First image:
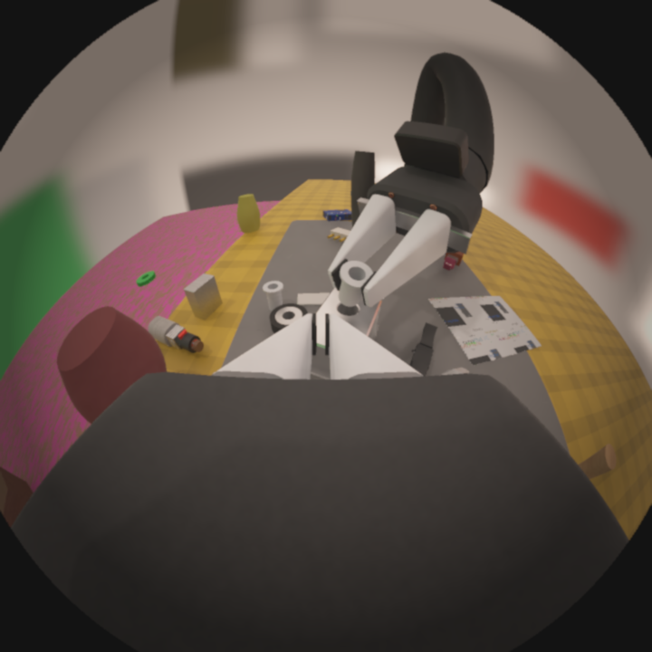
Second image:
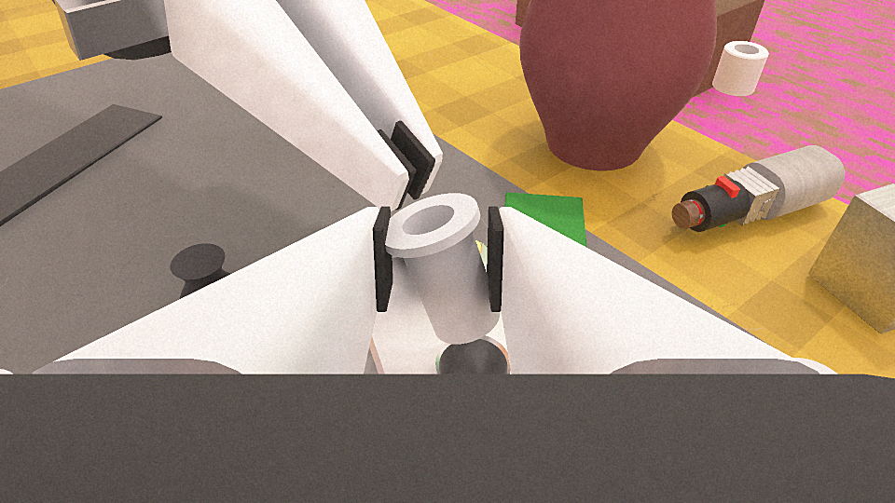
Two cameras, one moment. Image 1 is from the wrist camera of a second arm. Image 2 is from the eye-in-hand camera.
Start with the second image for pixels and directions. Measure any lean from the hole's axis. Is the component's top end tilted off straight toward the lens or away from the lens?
Away from the lens, 11 degrees.

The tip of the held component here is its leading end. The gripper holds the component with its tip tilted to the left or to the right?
The tip is tilted to the right.

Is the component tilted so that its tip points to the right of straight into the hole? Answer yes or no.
yes

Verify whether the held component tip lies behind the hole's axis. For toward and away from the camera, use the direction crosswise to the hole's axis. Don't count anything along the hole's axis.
yes

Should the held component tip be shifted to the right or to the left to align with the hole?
right

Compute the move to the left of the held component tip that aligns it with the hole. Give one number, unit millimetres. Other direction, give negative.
-1.8
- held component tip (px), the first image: (348, 297)
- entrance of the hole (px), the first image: (348, 308)
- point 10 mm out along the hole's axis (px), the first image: (349, 296)
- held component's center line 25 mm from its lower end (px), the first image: (356, 274)
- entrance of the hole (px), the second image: (473, 363)
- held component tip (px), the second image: (466, 320)
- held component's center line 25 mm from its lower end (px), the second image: (429, 222)
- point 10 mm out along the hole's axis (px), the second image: (474, 334)
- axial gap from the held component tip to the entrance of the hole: 11.8 mm
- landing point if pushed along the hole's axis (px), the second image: (465, 354)
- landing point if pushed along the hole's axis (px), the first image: (347, 310)

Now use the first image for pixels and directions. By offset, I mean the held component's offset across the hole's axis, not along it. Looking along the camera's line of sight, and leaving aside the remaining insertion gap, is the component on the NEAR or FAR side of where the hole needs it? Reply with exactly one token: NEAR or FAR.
NEAR

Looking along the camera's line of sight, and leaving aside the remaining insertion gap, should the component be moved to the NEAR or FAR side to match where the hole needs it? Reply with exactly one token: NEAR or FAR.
FAR
